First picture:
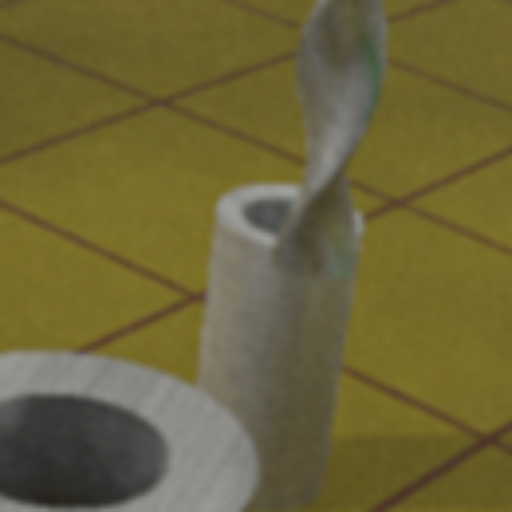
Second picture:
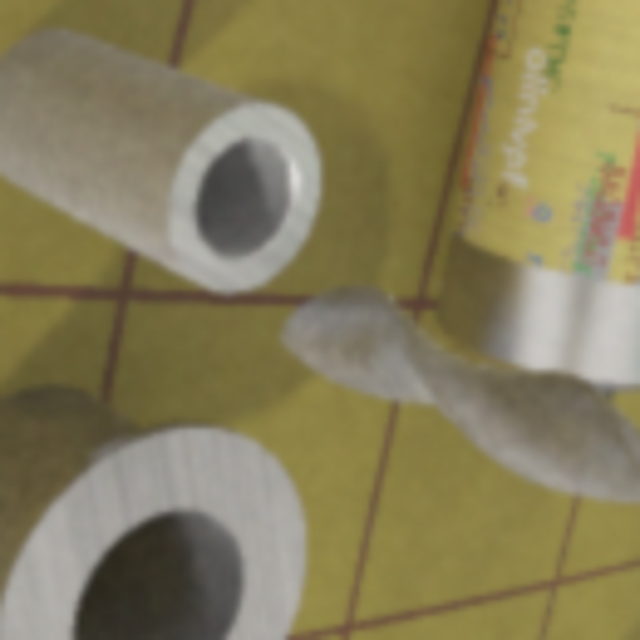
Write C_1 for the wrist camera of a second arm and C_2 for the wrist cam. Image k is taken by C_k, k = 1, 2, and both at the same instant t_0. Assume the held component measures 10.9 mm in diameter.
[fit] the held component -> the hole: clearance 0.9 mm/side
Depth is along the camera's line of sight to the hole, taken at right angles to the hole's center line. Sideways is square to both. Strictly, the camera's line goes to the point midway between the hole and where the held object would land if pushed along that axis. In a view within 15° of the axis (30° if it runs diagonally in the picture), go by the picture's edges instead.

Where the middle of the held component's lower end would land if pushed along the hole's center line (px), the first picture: (311, 276)
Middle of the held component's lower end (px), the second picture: (318, 315)
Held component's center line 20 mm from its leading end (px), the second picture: (448, 378)
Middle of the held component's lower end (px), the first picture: (312, 268)
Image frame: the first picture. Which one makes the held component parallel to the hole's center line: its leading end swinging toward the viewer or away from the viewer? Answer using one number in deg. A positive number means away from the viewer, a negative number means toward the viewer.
0.0
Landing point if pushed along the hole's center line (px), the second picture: (311, 312)
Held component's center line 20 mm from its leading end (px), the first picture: (332, 123)
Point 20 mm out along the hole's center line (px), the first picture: (308, 77)
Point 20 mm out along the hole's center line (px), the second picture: (378, 256)
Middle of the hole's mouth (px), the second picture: (247, 199)
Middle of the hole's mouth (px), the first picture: (290, 216)
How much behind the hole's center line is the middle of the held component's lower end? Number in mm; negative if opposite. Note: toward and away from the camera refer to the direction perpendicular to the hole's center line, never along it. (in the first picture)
-16.7
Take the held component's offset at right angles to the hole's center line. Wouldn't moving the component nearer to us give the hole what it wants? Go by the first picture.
No
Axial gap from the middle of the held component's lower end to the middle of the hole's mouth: 1.2 mm
